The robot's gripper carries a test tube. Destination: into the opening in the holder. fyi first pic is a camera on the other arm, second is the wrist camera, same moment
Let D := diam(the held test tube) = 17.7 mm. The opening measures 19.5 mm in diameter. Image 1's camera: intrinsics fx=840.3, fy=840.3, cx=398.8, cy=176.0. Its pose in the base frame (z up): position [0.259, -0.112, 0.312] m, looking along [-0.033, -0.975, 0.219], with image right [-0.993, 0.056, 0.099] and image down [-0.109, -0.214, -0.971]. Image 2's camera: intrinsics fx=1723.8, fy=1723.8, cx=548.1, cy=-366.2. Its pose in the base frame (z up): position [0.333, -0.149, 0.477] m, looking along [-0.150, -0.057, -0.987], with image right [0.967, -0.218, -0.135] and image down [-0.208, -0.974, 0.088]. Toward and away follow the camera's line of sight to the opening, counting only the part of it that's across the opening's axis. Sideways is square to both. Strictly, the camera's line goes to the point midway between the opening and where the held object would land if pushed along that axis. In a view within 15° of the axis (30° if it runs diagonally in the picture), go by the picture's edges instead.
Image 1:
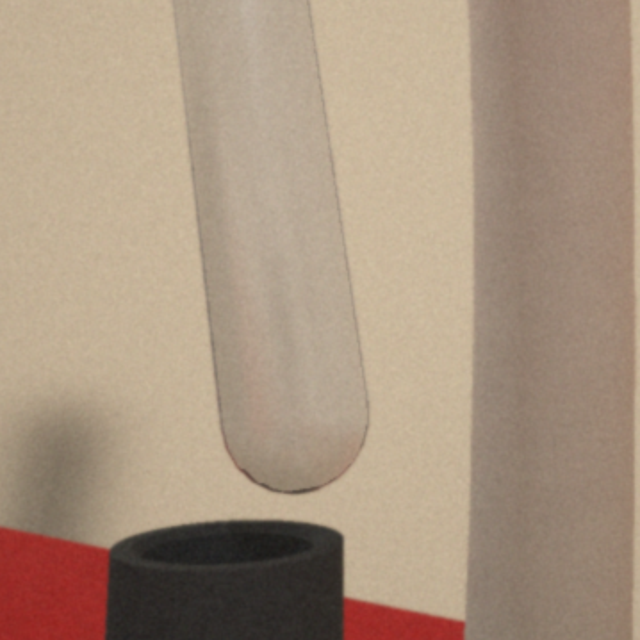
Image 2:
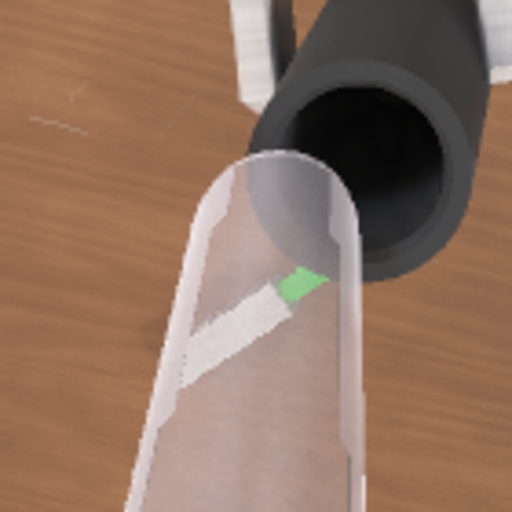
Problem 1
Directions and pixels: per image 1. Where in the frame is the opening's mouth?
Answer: (229, 541)
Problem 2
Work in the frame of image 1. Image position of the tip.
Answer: (305, 491)
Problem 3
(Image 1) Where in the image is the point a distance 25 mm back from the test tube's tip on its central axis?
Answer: (277, 277)
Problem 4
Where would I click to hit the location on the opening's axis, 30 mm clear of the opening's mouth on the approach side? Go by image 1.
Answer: (236, 277)
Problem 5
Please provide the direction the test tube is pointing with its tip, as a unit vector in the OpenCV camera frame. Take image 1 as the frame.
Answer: [0.16, 0.97, -0.20]
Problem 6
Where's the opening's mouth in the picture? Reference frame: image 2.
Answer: (359, 171)
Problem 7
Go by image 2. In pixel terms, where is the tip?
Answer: (278, 207)
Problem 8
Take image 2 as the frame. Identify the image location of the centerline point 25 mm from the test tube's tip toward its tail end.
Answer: (269, 300)
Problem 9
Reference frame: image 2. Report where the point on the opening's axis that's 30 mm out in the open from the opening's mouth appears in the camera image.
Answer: (317, 285)
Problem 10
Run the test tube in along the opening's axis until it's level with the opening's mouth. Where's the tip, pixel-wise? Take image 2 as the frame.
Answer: (287, 190)
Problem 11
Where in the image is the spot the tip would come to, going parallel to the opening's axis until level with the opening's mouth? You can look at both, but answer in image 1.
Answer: (305, 538)
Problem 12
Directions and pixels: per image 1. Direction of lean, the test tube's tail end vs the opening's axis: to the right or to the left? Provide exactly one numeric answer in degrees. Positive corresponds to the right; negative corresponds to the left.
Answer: -8
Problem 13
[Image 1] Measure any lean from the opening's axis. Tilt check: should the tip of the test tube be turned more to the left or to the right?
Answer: left
